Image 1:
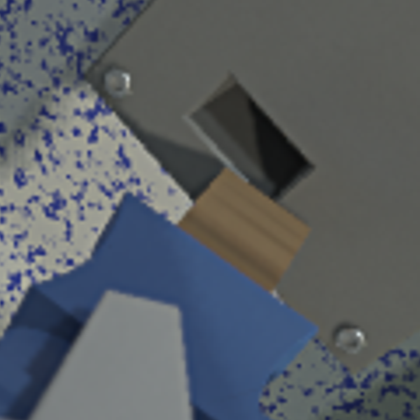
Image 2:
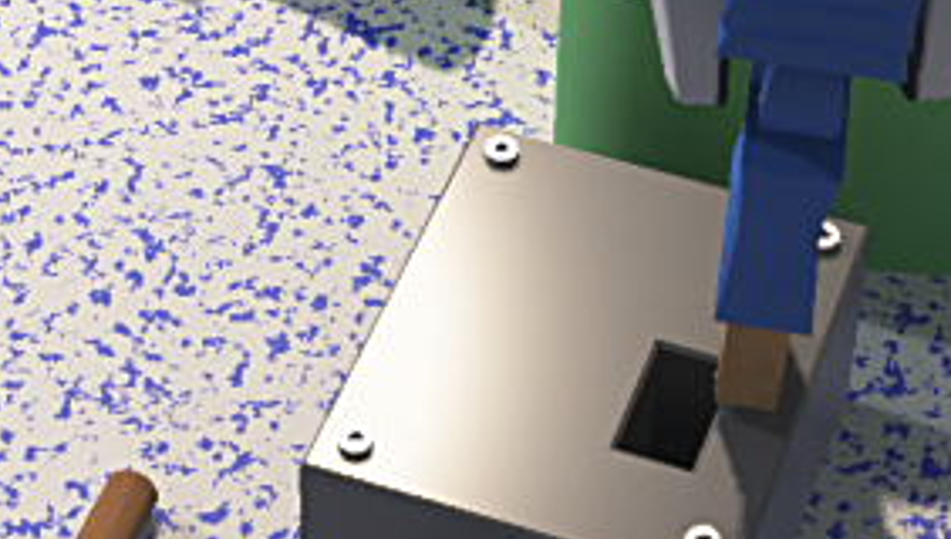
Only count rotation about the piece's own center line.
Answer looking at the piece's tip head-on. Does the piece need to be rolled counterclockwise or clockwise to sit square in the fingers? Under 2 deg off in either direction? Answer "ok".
Clockwise

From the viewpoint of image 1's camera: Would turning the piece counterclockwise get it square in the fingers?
Yes

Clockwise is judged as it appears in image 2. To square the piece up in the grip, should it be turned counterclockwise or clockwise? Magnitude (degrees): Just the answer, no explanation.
15.1 deg counterclockwise
